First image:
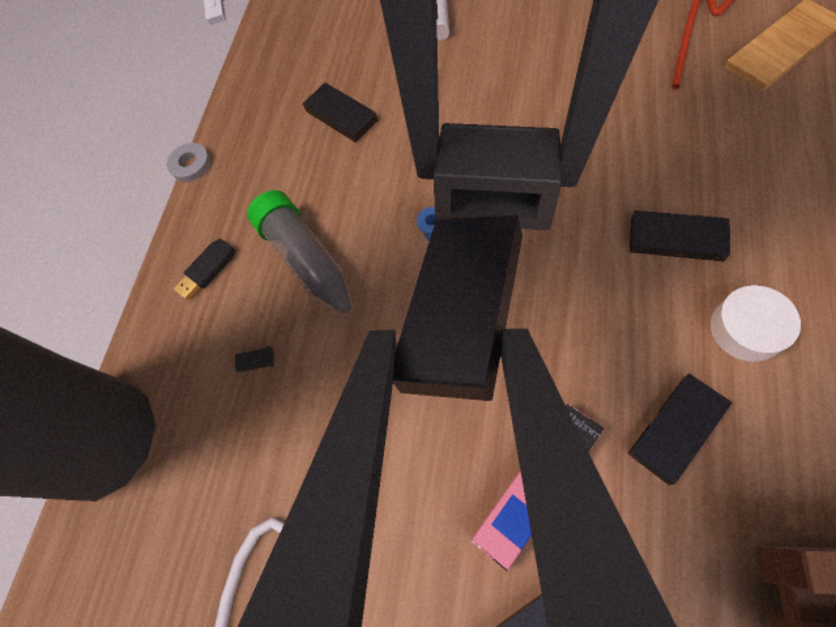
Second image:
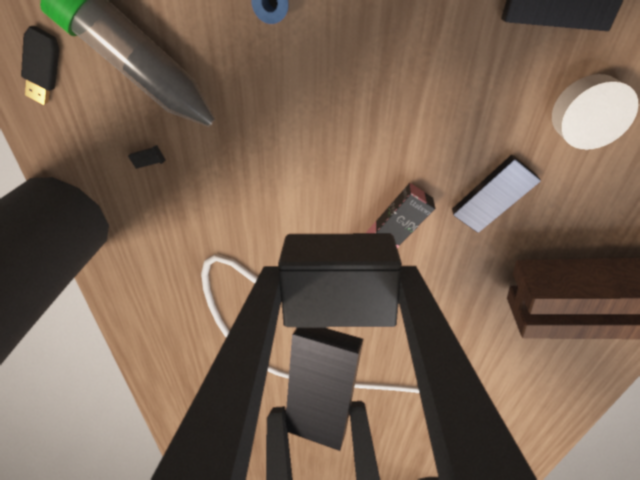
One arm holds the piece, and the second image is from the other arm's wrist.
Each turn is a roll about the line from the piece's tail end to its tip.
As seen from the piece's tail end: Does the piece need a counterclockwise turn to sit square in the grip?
no
